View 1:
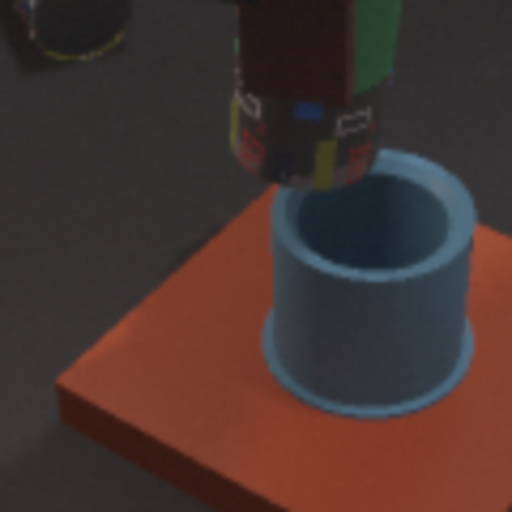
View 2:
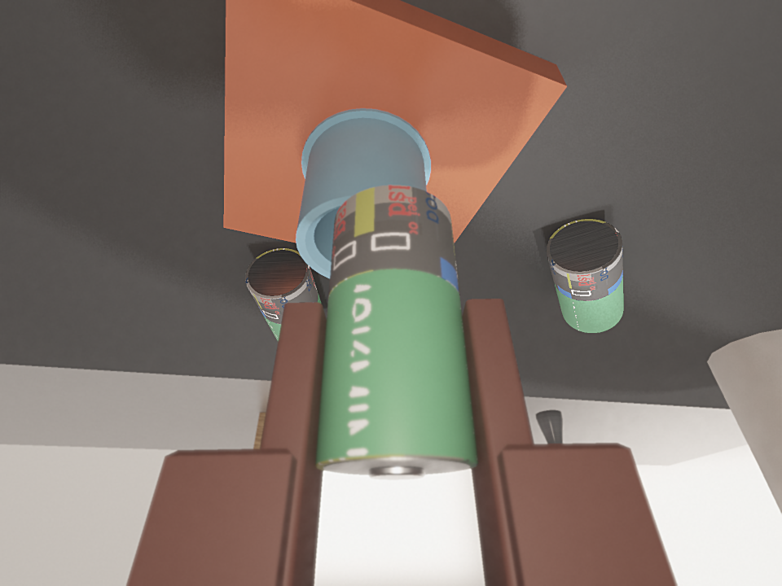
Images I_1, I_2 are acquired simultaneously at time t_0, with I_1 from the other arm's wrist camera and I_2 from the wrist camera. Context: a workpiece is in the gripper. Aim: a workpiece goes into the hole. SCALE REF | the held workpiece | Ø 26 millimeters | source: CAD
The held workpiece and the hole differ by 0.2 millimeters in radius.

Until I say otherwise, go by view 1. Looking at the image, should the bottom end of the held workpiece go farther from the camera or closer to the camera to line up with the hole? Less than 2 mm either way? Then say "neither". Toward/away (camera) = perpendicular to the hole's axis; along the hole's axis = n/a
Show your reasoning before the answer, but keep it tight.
View 1: tip at (305, 143), hole at (373, 211)
View 2: tip at (392, 226), hole at (364, 246)
Let g be the gap along the axis, d the offset away from view 1's camera, and s the offset to the right in view 1
s ≈ -12.1 mm
In view 1 it looks 11.4 mm out along the axis: 0.77 g + 0.64 d + 0.02 s = 11.4
In view 2 it looks 6.2 mm across the axis (right is positive): 0.95 d + 0.31 s = 6.2
Solving: g = 6.4 mm, d = 10.5 mm
Final answer: Closer

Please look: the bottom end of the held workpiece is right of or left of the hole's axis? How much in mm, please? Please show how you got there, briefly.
Tip at (305, 143), hole at (373, 211)
Gap along the axis ≈ 6.4 mm
Pushed straight in, it lands at (305, 171)
Its miss has a component of 69.6 px left
Scale that way ≈ 5.74 px/mm
Offset = 69.6 / 5.74 = 12.1 mm
Final answer: Left, 12.1 mm

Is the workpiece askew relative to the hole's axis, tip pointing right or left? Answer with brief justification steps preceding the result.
Tip at (305, 143)
10 mm back along its center line: (310, 97)
If it were straight, that would be at (305, 96)
The difference has a component of 4.8 px right
At about 5.88 px/mm, that's 4.8 / 5.88 = 0.8 mm
Its rear end leans asin(0.8 / 10) = 5° that way, so its tip points left
Final answer: Left
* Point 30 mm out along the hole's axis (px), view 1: (379, 68)
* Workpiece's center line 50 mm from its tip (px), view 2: (396, 468)
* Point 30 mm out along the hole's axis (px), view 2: (360, 350)
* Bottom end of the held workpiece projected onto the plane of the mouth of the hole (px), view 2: (392, 206)

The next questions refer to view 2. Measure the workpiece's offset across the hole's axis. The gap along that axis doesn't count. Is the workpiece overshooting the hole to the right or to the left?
right

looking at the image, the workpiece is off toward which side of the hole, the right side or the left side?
the right side
